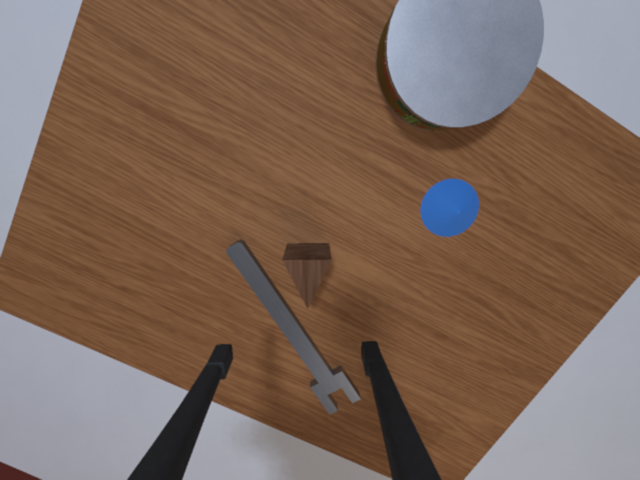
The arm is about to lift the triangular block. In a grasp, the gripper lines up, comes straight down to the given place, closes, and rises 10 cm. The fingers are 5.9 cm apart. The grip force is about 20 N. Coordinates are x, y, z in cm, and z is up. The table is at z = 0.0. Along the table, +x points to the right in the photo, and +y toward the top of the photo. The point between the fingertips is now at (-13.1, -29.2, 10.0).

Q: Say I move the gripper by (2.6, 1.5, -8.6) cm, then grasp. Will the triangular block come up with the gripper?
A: No

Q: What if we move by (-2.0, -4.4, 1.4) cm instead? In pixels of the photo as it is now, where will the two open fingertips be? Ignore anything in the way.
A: (189, 454) and (318, 451)

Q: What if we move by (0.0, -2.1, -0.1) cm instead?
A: (236, 387) and (359, 385)

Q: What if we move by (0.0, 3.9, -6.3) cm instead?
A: (253, 235) and (349, 233)

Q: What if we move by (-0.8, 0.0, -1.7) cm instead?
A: (224, 332) and (340, 329)
